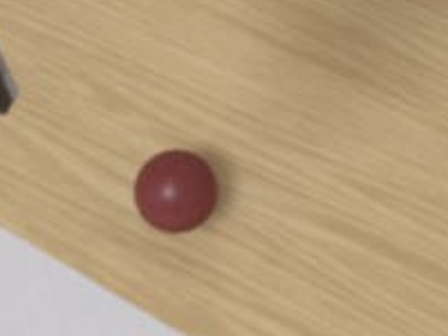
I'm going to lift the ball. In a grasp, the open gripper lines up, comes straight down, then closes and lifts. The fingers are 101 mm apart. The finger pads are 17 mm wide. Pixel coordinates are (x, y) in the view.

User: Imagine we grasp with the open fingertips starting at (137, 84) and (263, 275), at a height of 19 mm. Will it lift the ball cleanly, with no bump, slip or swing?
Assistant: Yes
